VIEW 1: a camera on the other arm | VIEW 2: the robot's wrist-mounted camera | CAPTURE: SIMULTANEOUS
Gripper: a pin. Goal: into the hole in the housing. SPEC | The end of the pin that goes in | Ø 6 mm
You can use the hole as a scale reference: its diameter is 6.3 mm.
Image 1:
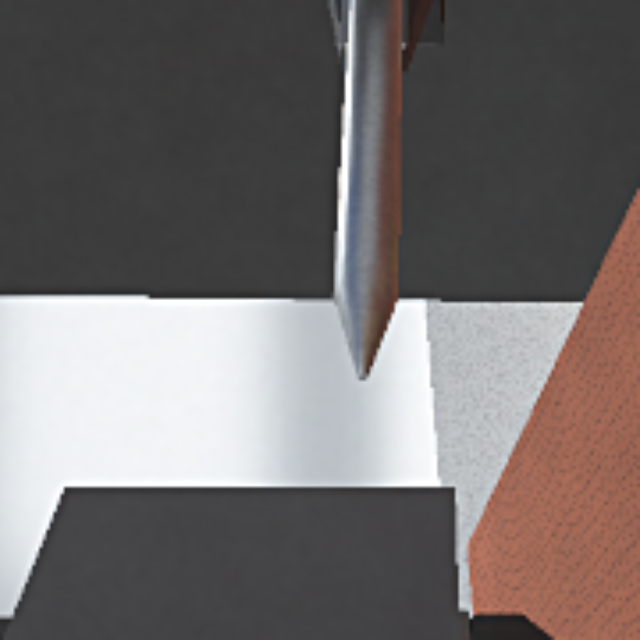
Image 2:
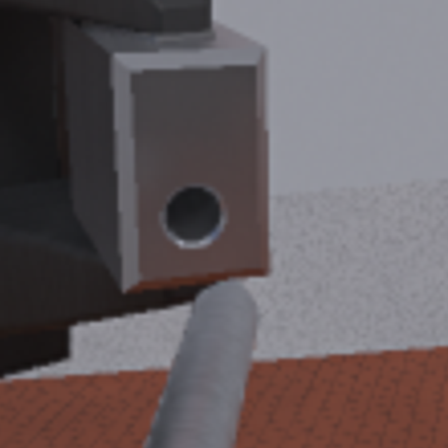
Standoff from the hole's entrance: 21 mm
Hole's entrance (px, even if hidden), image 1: [338, 554]
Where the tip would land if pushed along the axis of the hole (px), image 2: [183, 224]
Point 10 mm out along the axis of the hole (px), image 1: [346, 468]
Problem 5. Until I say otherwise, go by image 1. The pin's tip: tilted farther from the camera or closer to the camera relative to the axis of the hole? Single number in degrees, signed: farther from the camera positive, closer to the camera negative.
20
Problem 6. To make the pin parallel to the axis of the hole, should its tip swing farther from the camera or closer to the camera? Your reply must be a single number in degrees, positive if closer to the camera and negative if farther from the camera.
20
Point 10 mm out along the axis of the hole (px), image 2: [217, 241]
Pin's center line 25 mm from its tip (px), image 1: [370, 173]
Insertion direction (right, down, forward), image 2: [-0.39, -0.25, 0.88]
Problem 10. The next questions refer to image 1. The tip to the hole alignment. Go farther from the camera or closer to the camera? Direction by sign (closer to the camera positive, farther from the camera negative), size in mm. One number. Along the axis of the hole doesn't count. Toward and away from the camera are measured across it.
-1
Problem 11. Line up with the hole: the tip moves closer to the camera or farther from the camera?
Farther
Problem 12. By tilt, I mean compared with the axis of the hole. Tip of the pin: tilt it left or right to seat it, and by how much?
Left by 2°
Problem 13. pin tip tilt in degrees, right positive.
2
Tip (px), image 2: [234, 282]
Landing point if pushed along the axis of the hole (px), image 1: [349, 542]
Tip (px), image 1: [362, 377]
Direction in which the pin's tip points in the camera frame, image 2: [-0.05, -0.26, 0.96]
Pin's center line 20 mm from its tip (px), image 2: [212, 362]
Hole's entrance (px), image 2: [194, 215]
